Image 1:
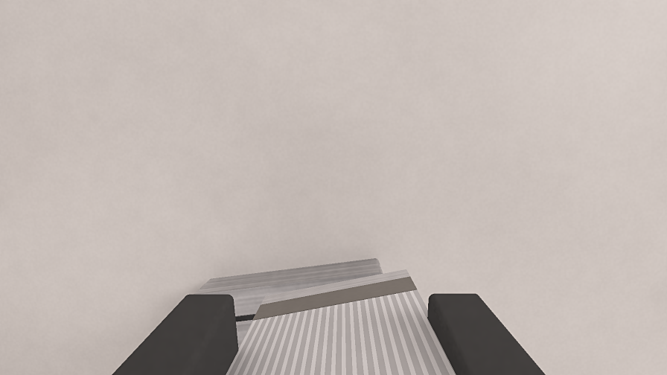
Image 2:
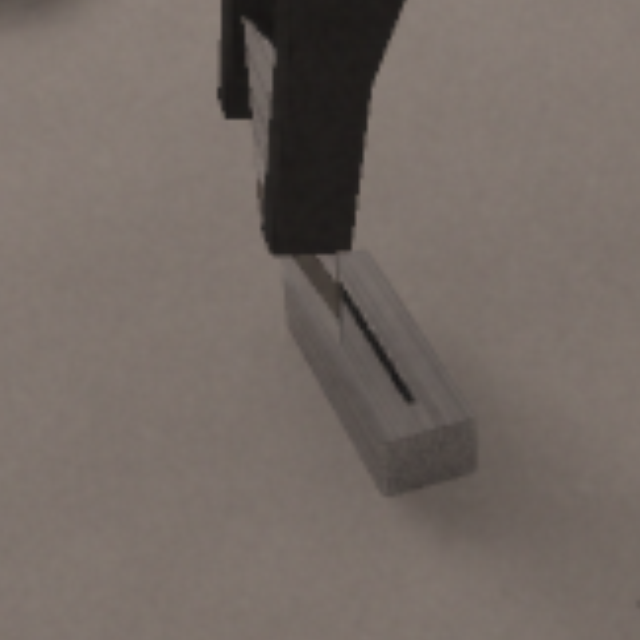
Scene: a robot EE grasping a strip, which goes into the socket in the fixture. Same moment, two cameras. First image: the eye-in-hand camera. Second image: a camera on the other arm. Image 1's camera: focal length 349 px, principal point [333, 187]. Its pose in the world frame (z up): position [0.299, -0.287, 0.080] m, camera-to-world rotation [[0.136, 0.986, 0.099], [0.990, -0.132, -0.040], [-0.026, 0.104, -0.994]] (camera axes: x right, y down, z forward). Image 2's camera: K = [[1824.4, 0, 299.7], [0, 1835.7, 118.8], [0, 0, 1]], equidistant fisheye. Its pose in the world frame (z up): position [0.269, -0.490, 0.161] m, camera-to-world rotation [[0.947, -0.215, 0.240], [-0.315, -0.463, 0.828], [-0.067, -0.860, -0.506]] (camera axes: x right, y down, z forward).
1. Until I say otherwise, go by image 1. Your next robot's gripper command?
Roll the strip 4° clockwise, as seen from its rear end. Move the strip 7.9 mm left and 9.7 mm away from the camera. Then slide it straight in.
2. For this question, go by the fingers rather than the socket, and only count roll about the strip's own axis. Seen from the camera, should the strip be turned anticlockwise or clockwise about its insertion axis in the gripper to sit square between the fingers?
Clockwise
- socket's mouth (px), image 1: [290, 313]
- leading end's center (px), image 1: [335, 284]
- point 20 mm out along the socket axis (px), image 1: [271, 372]
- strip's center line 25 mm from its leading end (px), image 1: [331, 357]
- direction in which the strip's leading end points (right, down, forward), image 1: [0.03, -0.10, 0.99]
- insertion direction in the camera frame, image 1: [0.03, -0.10, 0.99]
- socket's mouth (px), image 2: [373, 339]
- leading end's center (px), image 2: [301, 287]
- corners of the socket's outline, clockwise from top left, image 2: [334, 282], [341, 281], [415, 400], [407, 402]
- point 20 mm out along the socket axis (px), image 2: [366, 216]
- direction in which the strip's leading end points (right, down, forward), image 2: [0.07, 0.86, 0.51]
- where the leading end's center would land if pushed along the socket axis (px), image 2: [302, 307]
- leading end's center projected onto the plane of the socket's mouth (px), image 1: [335, 277]
